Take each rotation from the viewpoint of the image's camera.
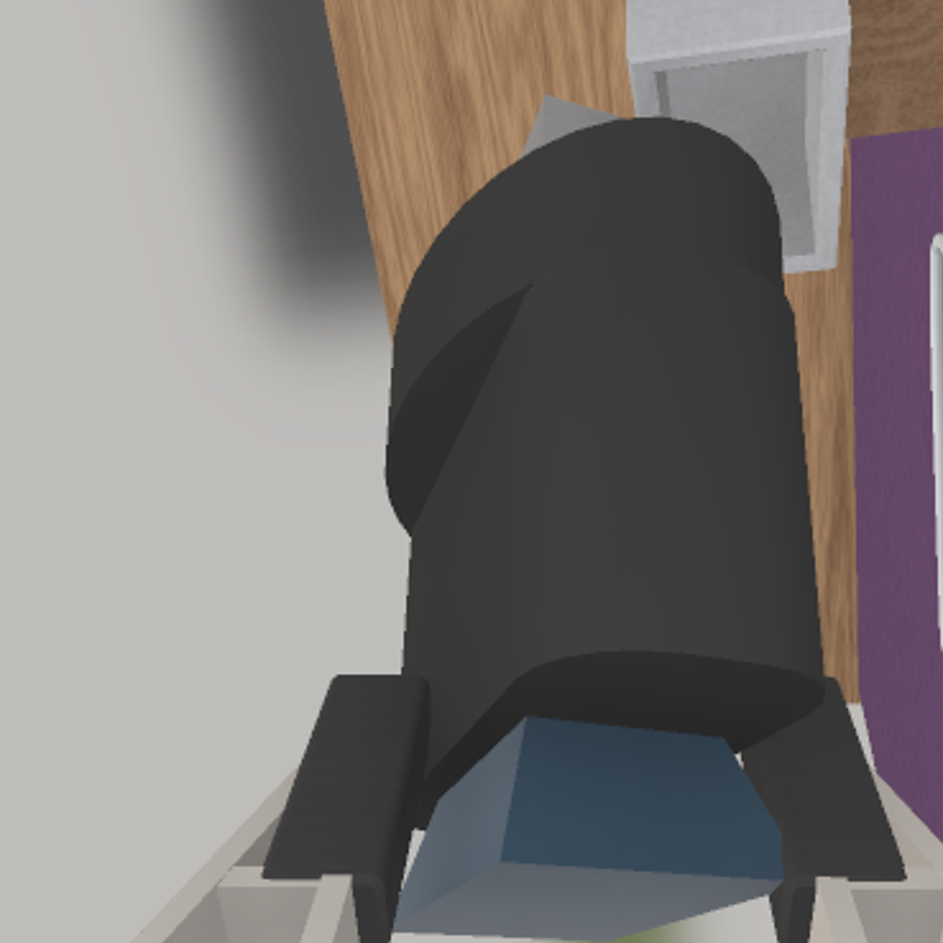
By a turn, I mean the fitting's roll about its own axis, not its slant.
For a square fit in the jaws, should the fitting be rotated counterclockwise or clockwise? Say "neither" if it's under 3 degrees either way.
counterclockwise
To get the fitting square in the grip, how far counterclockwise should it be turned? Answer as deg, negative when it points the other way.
+20
